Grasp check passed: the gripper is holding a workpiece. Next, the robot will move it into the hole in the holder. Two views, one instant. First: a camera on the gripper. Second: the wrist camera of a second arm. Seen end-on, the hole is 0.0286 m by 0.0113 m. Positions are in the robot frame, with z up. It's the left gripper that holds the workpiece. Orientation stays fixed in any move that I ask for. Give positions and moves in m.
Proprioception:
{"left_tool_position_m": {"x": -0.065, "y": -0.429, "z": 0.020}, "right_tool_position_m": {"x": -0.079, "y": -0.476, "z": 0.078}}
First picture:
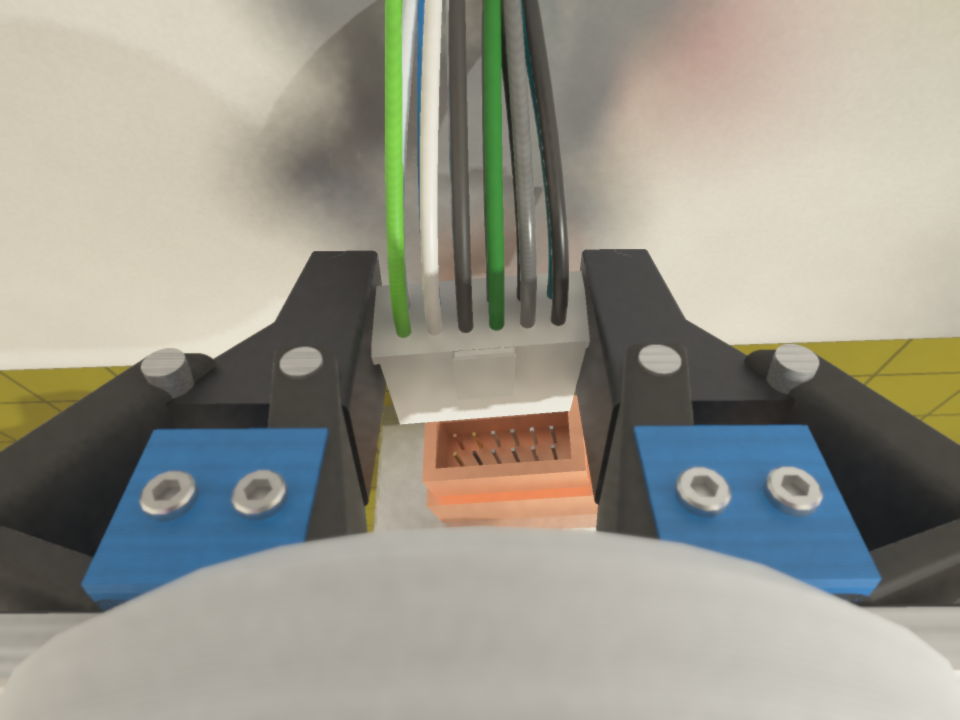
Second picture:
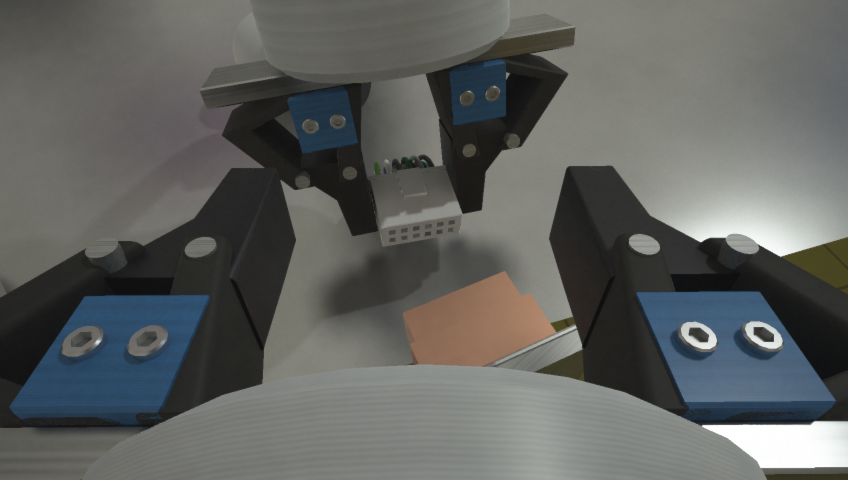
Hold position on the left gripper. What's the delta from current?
{"x": 0.000, "y": 0.000, "z": 0.000}
